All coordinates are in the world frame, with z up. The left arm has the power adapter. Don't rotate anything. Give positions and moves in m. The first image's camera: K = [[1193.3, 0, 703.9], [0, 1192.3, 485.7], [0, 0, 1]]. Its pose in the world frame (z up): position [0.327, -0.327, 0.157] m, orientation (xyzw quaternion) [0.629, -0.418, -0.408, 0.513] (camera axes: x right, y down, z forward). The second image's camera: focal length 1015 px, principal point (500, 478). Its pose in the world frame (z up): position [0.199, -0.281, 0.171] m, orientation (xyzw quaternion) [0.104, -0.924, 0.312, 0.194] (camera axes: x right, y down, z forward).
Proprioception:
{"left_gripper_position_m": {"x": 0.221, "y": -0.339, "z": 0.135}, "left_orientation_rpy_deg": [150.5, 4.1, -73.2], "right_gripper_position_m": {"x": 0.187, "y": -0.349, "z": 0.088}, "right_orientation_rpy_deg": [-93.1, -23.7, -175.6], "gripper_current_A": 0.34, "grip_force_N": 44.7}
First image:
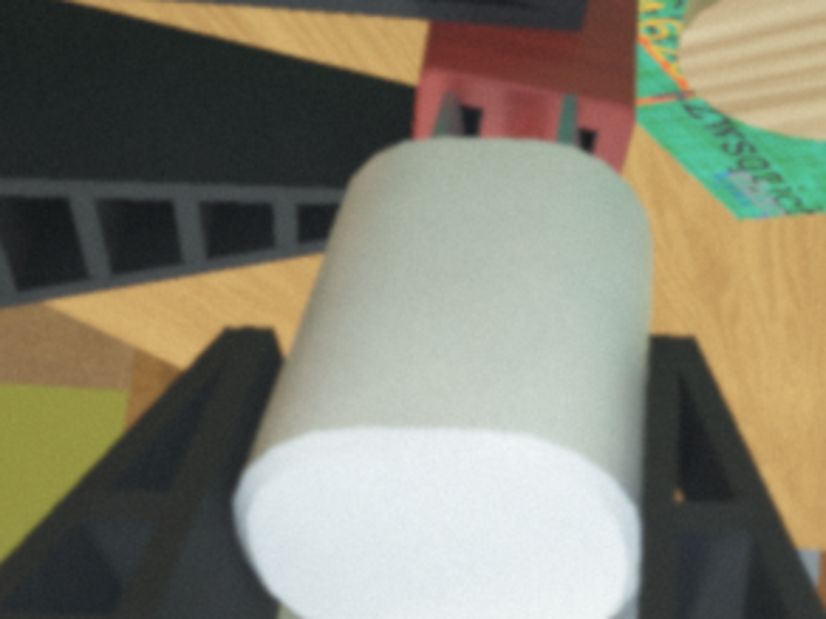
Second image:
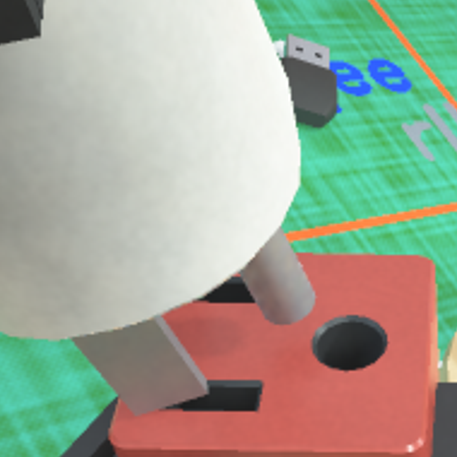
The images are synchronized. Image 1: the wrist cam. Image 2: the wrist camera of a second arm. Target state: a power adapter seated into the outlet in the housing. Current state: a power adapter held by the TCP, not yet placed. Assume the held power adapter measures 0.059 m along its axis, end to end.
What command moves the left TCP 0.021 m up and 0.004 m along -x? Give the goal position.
{"x": 0.217, "y": -0.339, "z": 0.156}
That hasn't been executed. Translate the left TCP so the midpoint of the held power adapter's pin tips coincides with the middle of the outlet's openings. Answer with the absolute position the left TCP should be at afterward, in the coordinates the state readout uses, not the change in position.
{"x": 0.216, "y": -0.340, "z": 0.135}
